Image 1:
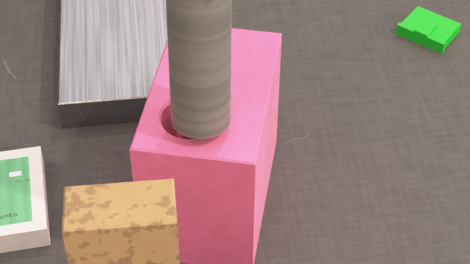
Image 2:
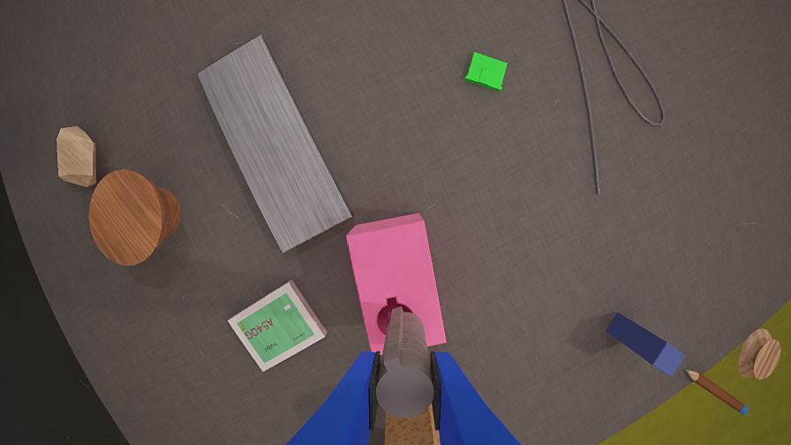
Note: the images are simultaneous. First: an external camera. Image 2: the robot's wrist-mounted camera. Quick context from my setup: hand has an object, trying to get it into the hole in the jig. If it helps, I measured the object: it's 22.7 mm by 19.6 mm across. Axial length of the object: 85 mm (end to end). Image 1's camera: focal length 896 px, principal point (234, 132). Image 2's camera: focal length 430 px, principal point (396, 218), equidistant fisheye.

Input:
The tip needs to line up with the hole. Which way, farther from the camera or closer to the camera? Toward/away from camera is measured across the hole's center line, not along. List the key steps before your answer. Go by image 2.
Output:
Image 2: tip at (405, 329), hole at (395, 321)
Image 1: tip at (200, 119), hole at (190, 116)
Let g be the gap along the axis, d the offset away from image 2's camera, and s the offset to the right in image 2
s ≈ 5.3 mm
In image 2 it looks 4.4 mm out along the axis: 0.31 g + 0.95 d - 0.03 s = 4.4
In image 1 it looks -1.2 mm out along the axis: 0.72 g - 0.64 d - 0.26 s = -1.2
Solving: g = 3.5 mm, d = 3.7 mm
=> closer
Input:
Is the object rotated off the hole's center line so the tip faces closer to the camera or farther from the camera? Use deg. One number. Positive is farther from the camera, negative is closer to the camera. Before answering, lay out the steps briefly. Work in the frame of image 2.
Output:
If it were straight, the object would be seen about 19° from end-on
It's seen about 15° from end-on
Its back end leans 19 - 15 = 4° closer to the camera, so its tip points farther from the camera
=> 4
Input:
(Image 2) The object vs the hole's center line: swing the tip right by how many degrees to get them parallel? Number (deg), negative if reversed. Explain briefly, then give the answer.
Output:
Tip at (405, 329)
50 mm back along its center line: (405, 360)
If it were straight, that would be at (407, 368)
The difference has a component of 2.4 px left
At about 2.4 px/mm, that's 2.4 / 2.4 = 1.0 mm
Its back end leans asin(1.0 / 50) = 1° that way, so its tip points right
=> -1
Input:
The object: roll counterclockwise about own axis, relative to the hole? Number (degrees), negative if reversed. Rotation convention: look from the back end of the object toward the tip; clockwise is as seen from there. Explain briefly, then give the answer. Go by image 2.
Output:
Across its tip, its midline runs from (388, 336) to (422, 323)
Matched to the hole, that would run from (387, 332) to (423, 326)
So it's rolled about 11° counterclockwise
=> 11
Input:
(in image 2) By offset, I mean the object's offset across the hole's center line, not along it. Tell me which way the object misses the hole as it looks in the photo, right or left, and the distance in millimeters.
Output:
Right, 5.3 millimeters
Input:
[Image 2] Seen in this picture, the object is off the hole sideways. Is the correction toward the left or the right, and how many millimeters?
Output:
Toward the left, 5.3 mm
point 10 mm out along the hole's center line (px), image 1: (189, 94)
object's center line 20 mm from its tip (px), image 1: (200, 70)
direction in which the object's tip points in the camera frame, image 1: [-0.01, 0.77, 0.64]
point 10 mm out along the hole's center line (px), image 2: (395, 327)
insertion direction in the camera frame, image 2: [0.00, -0.08, 1.00]
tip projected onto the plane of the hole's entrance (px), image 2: (405, 327)
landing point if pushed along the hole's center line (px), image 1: (201, 127)
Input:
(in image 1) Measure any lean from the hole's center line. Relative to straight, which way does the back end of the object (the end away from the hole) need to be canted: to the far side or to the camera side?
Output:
Camera side
